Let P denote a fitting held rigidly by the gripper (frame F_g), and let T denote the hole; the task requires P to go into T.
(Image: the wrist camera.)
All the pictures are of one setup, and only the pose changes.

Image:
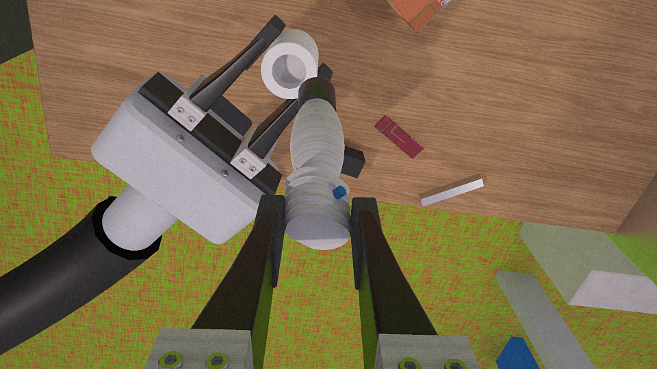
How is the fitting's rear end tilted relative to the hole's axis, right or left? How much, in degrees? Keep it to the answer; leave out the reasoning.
right, 1°

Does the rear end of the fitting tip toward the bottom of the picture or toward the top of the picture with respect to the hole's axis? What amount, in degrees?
down, 20°

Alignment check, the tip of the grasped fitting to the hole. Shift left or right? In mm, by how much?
left, 14.5 mm
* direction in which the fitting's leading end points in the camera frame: [-0.01, -0.77, 0.64]
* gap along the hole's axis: 31.0 mm

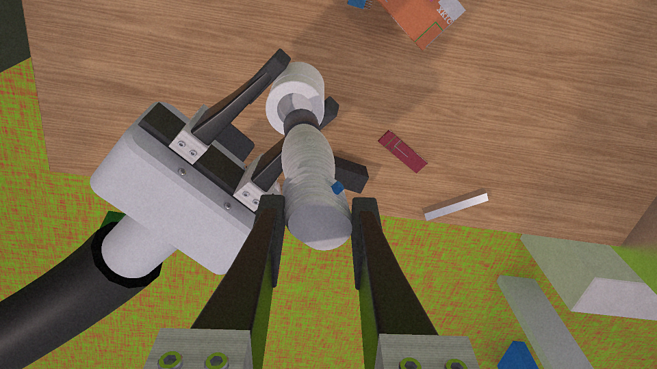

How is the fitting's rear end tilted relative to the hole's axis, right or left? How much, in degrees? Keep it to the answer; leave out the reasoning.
right, 9°

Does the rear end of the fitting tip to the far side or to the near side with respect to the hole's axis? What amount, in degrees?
far side, 4°

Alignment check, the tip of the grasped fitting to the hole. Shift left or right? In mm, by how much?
left, 3.8 mm
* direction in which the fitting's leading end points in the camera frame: [-0.13, -0.58, 0.81]
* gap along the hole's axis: 10.5 mm
